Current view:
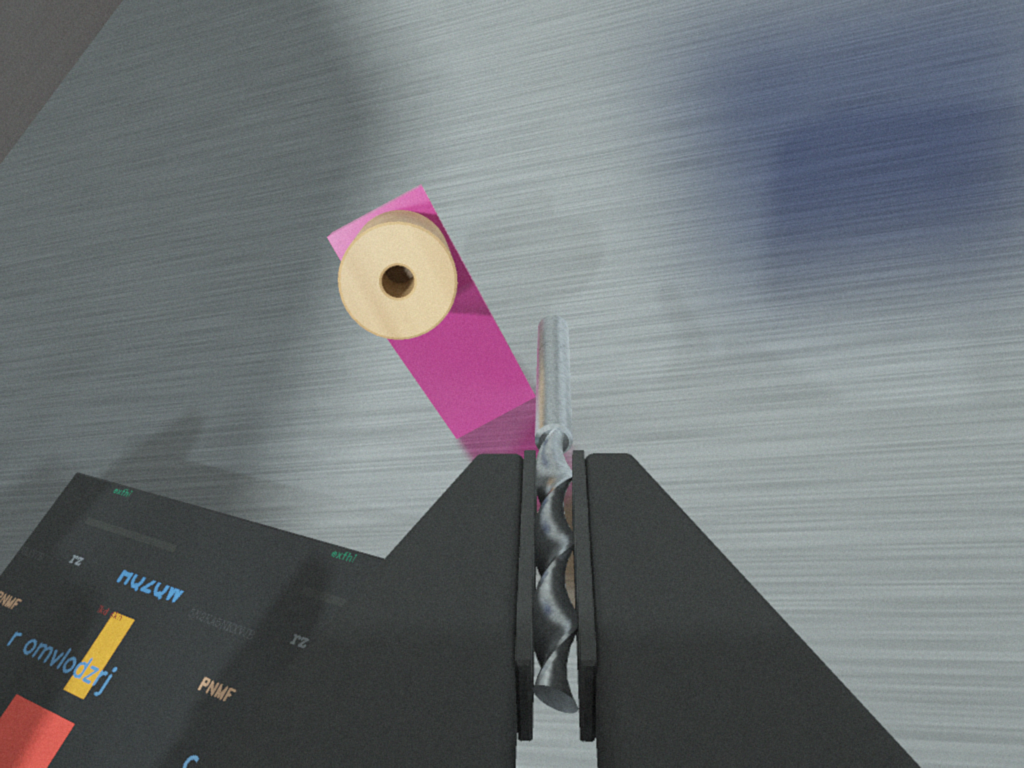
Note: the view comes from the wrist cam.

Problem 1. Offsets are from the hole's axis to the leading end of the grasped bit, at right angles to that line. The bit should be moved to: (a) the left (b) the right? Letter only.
a
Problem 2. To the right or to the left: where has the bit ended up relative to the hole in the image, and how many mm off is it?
To the right, 22 mm
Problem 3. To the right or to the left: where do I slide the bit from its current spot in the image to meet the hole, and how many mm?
To the left, 22 mm
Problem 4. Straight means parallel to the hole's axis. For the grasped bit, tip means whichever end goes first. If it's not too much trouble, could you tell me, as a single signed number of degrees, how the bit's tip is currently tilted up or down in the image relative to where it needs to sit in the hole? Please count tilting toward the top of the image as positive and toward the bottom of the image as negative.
+15°
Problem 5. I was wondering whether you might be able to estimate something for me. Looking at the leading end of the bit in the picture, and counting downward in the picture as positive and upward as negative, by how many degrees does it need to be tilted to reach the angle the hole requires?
+15°
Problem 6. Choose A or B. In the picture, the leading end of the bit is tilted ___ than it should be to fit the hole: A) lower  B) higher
B
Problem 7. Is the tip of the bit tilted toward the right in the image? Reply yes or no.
yes
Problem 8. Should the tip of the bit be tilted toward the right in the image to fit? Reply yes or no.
no
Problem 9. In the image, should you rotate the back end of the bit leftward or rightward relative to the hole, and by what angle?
Rightward, 8°
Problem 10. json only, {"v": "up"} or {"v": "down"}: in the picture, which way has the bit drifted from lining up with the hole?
{"v": "down"}
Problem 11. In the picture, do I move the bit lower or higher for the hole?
Move it higher in the picture.
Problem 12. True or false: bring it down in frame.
False
